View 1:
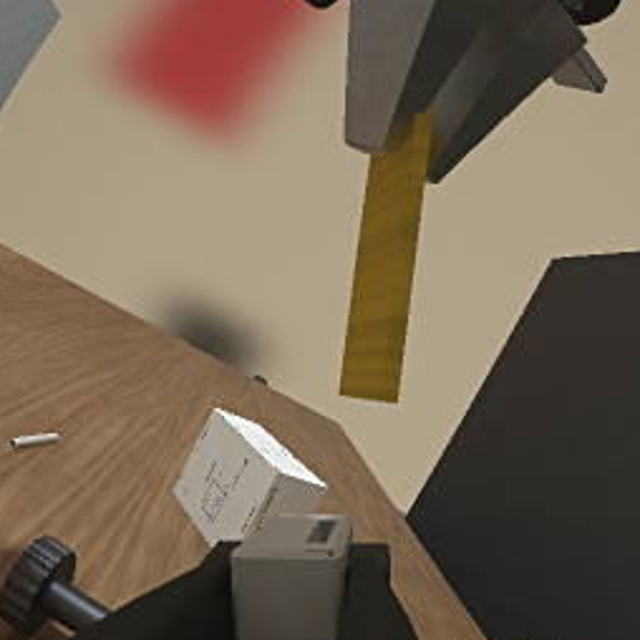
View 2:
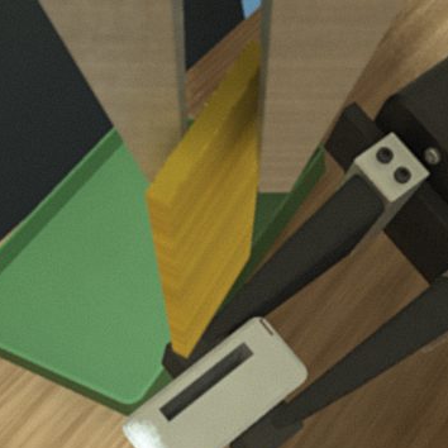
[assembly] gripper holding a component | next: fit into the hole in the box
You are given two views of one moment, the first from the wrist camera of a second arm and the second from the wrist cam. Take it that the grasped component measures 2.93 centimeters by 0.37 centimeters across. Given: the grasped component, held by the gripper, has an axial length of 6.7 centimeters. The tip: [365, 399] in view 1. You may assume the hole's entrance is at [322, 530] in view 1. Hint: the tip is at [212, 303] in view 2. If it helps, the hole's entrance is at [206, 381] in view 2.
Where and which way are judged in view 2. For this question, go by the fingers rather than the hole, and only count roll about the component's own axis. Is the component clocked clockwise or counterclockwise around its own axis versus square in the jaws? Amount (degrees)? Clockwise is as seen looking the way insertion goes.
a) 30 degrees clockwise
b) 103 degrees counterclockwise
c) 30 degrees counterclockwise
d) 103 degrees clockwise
a
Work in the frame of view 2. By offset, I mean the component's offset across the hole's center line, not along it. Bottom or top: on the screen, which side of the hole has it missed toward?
top
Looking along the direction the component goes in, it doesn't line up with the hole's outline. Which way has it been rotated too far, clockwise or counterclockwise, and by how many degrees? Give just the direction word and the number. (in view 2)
counterclockwise 21
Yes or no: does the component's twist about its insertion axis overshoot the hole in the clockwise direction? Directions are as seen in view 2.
No
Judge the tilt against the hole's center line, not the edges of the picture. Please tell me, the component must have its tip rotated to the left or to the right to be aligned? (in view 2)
To the left.
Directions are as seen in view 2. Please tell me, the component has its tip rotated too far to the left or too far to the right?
Too far to the right.
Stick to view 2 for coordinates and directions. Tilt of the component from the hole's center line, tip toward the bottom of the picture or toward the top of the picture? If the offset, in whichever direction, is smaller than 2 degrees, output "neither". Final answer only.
down
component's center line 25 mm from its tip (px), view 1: [379, 286]
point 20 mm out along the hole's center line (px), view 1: [321, 446]
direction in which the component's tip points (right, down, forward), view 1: [-0.12, 0.99, 0.07]
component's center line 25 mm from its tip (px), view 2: [211, 254]
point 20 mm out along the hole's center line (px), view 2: [209, 368]
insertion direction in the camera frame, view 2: [-0.05, 0.16, 0.99]
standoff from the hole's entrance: 30.5 mm
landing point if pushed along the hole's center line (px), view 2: [208, 332]
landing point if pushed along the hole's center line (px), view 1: [365, 538]
